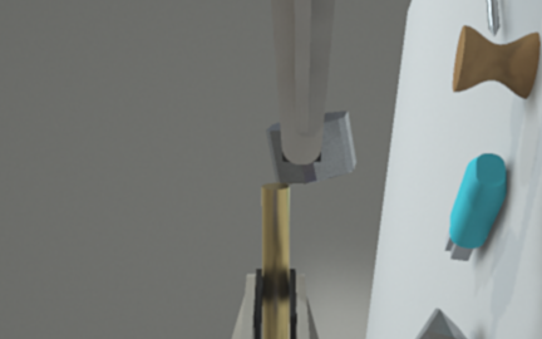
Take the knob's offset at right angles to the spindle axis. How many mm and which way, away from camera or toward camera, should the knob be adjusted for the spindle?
3.8 mm toward the camera.
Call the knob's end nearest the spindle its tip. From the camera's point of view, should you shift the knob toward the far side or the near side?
The near side
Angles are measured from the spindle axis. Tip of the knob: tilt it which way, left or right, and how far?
11.1° to the left
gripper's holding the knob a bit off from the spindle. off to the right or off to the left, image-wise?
to the right
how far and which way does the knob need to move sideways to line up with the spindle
11.0 mm left
